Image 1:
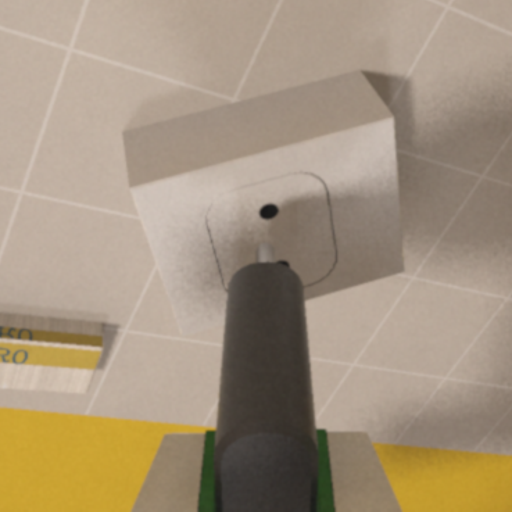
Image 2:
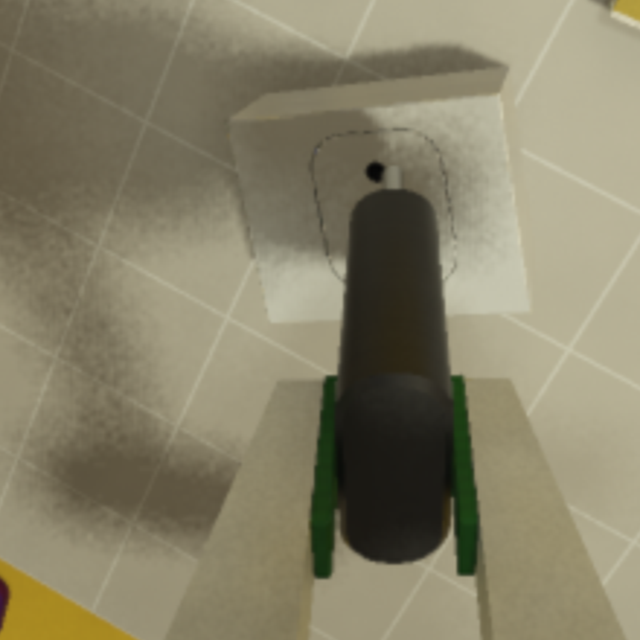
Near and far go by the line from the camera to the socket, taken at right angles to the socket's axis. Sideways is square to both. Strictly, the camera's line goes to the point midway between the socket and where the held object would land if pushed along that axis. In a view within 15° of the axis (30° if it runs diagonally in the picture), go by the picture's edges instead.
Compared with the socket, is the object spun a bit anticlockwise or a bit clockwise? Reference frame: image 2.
clockwise

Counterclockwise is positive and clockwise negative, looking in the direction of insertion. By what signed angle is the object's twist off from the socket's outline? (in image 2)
-10.6°

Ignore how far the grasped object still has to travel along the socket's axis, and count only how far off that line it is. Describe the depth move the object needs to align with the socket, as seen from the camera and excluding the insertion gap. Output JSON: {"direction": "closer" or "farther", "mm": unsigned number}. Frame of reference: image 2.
{"direction": "farther", "mm": 6.2}

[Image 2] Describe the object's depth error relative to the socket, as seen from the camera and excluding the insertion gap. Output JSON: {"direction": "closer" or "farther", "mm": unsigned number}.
{"direction": "closer", "mm": 6.2}

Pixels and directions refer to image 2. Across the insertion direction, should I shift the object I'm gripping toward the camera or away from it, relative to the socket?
I should shift it away from the camera.

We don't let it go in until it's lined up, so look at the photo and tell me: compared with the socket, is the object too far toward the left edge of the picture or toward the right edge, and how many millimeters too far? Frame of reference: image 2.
Toward the right edge, 2.0 mm

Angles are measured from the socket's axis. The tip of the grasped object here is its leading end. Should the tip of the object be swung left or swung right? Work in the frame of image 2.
It should be swung right.

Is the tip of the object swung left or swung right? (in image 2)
It's swung left.

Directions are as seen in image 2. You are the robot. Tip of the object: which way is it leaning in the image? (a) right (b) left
b

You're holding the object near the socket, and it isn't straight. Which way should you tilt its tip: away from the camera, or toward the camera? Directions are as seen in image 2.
away
